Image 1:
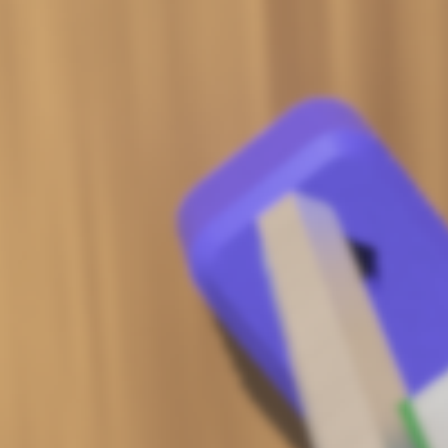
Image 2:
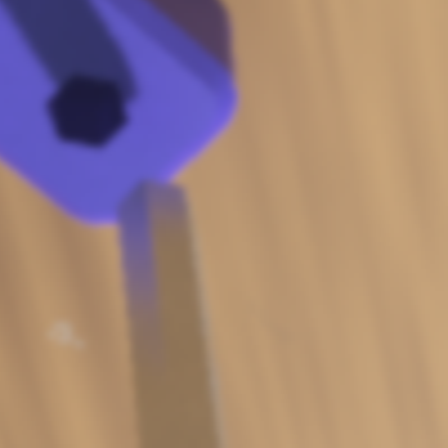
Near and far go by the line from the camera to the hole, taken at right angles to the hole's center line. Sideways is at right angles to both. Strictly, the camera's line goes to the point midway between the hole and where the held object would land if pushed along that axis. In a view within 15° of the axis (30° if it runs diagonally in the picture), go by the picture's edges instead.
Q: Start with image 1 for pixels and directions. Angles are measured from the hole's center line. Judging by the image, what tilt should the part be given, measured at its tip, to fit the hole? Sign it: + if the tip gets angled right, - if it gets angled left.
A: -1.9°

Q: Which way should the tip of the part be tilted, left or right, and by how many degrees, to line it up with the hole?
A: Left, 1.9 degrees

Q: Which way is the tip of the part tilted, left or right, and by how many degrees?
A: Right, 1.9 degrees

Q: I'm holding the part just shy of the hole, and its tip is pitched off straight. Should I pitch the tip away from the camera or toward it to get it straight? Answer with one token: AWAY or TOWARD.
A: TOWARD

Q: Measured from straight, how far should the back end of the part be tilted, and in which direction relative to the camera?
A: 2.4°, away from the camera

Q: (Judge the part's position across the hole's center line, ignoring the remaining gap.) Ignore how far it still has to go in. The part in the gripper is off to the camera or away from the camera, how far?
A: To the camera, 7.6 mm.

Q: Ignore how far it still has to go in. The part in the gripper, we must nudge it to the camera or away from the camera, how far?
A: Away from the camera, 7.6 mm.

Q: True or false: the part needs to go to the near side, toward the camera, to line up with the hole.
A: False

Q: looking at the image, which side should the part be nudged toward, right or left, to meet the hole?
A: right

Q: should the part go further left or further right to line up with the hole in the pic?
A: further right
